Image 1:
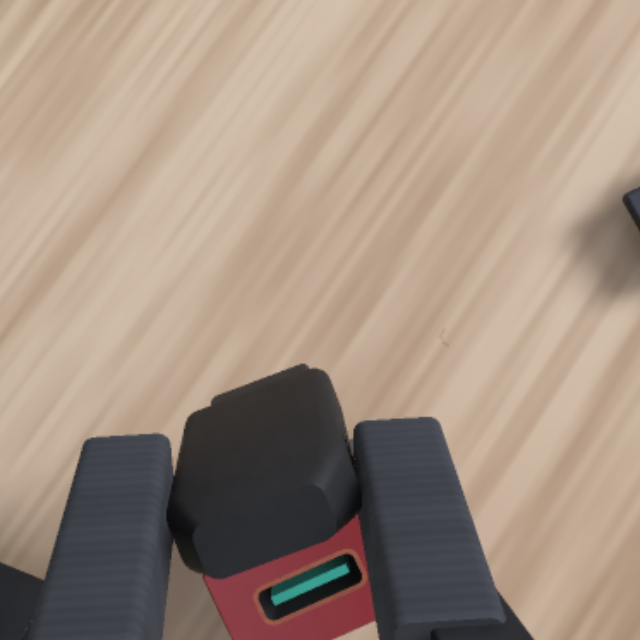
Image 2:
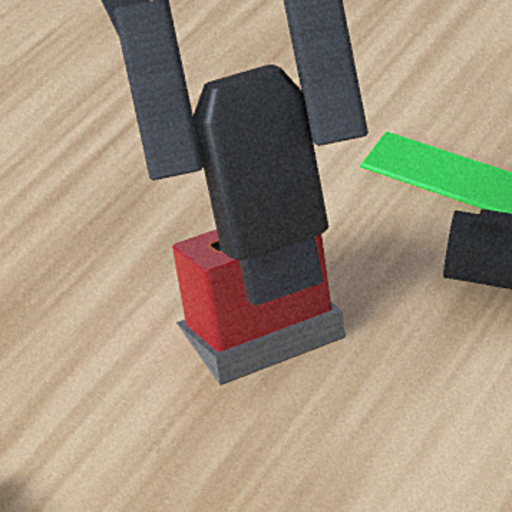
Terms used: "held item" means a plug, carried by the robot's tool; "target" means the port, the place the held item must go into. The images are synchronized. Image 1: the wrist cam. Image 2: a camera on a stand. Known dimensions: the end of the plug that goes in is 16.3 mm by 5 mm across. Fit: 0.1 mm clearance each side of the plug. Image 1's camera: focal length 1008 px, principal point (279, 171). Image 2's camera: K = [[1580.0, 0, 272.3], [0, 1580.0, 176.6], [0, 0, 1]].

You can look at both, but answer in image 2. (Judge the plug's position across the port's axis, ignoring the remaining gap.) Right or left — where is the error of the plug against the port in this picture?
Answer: Right
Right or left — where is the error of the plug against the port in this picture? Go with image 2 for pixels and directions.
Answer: Right
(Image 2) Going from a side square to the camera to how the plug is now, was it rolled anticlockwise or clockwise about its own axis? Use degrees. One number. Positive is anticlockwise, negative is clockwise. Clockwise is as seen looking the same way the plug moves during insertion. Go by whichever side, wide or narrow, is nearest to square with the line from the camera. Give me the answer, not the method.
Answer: 19
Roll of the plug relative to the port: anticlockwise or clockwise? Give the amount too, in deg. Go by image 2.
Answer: 4 degrees clockwise
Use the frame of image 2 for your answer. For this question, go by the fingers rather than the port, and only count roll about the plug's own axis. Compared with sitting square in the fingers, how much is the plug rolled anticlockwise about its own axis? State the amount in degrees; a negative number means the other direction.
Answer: 18
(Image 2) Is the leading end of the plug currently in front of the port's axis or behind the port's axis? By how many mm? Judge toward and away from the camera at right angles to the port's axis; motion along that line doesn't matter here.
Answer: 30.9 mm in front
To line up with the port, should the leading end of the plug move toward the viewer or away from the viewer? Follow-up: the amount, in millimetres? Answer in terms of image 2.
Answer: 30.9 mm away
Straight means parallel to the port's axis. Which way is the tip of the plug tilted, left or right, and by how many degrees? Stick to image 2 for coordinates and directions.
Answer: Right, 3 degrees
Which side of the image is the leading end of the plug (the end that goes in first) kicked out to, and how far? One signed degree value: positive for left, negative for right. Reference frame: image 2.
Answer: -3°
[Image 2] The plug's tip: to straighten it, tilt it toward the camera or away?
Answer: Away, by 4°.
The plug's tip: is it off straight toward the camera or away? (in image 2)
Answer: Toward, by 4°.
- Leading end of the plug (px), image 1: (263, 393)
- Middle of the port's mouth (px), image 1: (310, 587)
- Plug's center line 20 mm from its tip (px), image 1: (264, 440)
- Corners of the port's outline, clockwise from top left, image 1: (255, 593), (350, 550), (365, 580), (269, 623)
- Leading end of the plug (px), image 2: (285, 291)
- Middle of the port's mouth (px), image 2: (246, 237)
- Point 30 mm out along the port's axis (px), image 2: (227, 114)
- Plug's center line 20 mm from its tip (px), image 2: (268, 202)
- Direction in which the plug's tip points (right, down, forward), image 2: [0.18, 0.93, 0.32]
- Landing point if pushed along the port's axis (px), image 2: (285, 293)
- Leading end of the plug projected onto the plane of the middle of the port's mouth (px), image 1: (263, 393)
